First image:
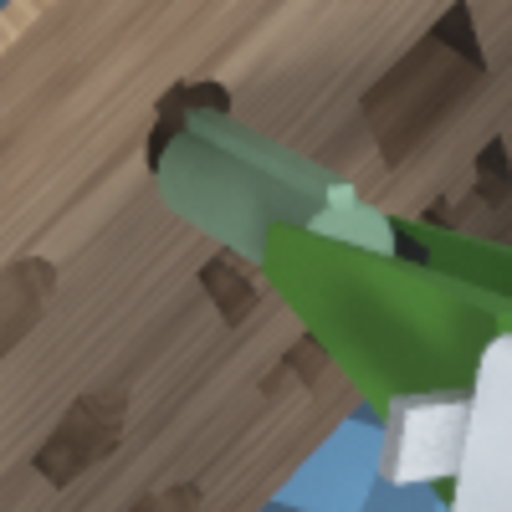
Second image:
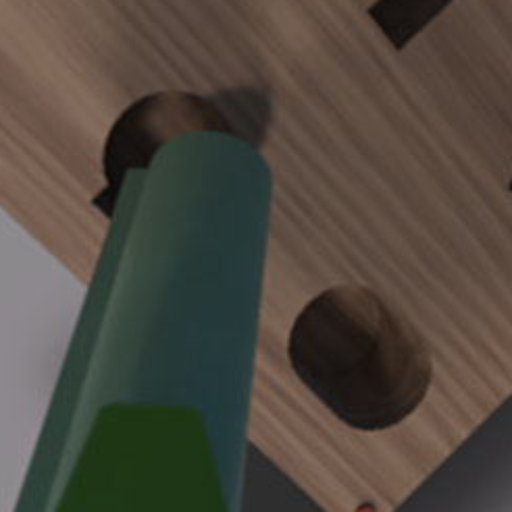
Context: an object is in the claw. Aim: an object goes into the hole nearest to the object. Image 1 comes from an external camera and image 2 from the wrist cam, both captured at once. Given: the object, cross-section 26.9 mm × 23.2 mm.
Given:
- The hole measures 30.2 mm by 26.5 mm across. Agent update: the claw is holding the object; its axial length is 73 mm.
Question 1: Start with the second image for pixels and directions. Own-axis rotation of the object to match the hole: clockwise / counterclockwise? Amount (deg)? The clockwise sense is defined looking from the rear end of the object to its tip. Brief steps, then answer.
Across its tip, its midline runs from (147, 177) to (277, 177)
Matched to the hole, that would run from (162, 204) to (263, 148)
So it's rolled about 33° clockwise
Answer: Counterclockwise, 33°
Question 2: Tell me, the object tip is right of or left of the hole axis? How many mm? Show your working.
Tip at (211, 177), hole at (170, 157)
Gap along the axis ≈ 8.6 mm
Pushed straight in, it lands at (200, 165)
Its miss has a component of 29.6 px right
Scale that way ≈ 5.02 px/mm
Offset = 29.6 / 5.02 = 5.9 mm
Answer: Right, 5.9 mm
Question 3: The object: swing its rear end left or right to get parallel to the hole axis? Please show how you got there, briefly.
Tip at (211, 177)
30 mm back along its center line: (187, 297)
If it were straight, that would be at (262, 232)
The difference has a component of 67.2 px left
At about 6.24 px/mm, that's 67.2 / 6.24 = 10.8 mm
Its rear end leans asin(10.8 / 30) = 21° that way, so its tip points right
Answer: Right
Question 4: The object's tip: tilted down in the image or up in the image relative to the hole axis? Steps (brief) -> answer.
Tip at (211, 177)
30 mm back along its center line: (187, 297)
If it were straight, that would be at (262, 232)
The difference has a component of 68.5 px down in the image
At about 6.04 px/mm, that's 68.5 / 6.04 = 11.3 mm
Its rear end leans asin(11.3 / 30) = 22° that way, so its tip points up in the image
Answer: Up
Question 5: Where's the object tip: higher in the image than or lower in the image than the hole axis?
Lower
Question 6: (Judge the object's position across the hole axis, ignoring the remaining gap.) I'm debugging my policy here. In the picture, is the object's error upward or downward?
Downward
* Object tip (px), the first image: (202, 172)
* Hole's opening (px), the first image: (188, 129)
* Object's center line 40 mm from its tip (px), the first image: (279, 216)
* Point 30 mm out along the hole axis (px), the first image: (280, 199)
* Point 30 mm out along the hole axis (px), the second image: (210, 205)
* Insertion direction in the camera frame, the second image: [-0.27, -0.19, 0.95]
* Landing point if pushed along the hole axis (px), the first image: (175, 151)
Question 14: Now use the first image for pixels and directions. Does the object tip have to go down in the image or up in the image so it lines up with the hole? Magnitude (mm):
Up, 6.0 mm
